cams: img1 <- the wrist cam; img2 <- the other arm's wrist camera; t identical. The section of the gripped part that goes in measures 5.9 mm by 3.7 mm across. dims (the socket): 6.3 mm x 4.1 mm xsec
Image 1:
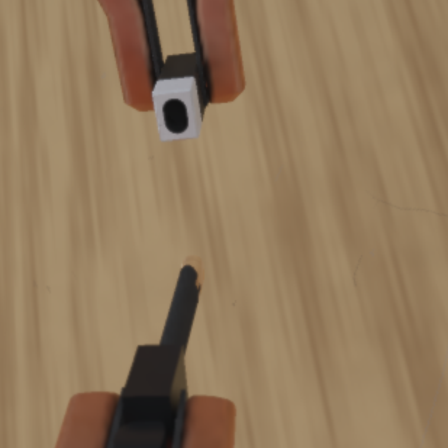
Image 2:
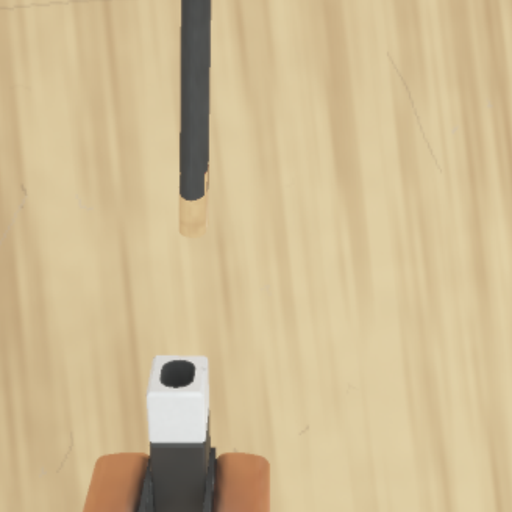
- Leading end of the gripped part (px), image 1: (193, 269)
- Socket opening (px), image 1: (175, 116)
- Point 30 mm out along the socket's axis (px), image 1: (155, 183)
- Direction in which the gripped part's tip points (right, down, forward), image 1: [0.03, -0.45, 0.89]
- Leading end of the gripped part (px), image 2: (193, 229)
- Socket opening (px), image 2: (177, 373)
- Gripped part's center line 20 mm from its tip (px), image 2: (195, 86)
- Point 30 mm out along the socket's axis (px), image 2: (166, 136)
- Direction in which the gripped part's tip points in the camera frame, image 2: [-0.07, 0.86, 0.50]
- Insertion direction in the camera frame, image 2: [-0.03, 0.86, 0.51]
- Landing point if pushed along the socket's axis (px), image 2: (195, 274)
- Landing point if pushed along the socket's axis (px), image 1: (197, 251)
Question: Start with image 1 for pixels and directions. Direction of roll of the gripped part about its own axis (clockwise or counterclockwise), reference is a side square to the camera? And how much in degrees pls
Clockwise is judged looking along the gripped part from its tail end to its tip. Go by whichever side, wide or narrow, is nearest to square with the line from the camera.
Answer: 18° counterclockwise
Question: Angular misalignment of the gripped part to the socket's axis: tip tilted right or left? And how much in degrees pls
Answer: 2° right
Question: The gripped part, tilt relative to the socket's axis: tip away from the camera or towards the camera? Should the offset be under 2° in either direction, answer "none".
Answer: none
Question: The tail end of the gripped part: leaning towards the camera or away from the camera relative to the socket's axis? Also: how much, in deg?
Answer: 1° away
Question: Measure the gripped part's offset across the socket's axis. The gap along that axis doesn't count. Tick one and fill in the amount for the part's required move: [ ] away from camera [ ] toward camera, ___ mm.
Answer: Toward camera, 24.1 mm
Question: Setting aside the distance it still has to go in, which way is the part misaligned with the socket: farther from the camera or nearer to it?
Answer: Farther
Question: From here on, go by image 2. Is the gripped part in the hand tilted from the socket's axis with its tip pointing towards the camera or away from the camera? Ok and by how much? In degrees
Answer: 0°
